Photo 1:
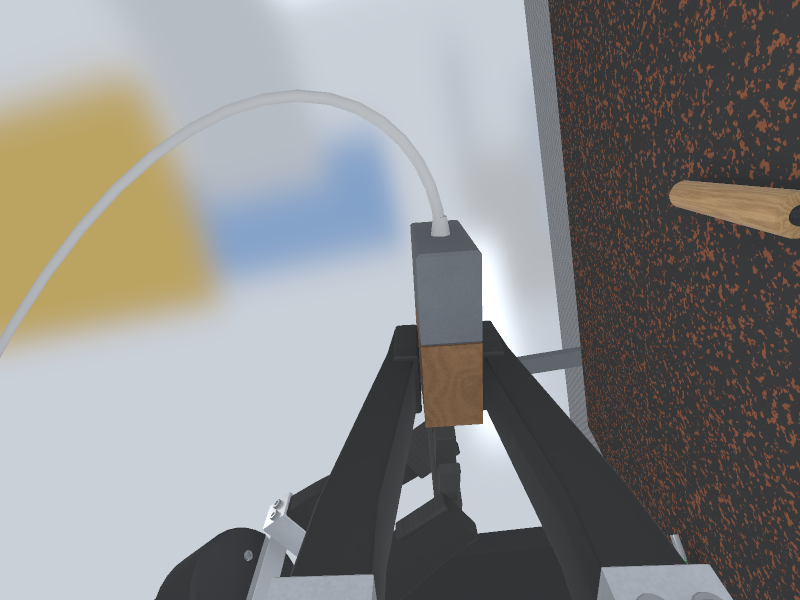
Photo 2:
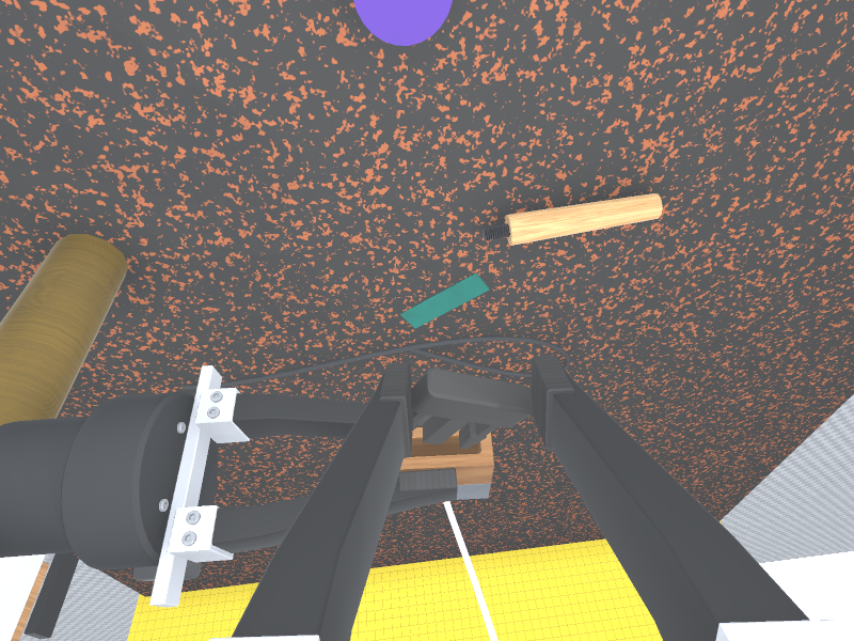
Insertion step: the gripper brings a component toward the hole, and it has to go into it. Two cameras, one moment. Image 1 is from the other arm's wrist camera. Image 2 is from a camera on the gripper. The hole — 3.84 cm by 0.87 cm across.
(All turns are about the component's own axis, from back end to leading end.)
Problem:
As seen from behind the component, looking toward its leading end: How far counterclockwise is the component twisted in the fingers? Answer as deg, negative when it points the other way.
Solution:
0
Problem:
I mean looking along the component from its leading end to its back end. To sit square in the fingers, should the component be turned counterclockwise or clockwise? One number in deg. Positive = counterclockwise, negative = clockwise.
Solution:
0
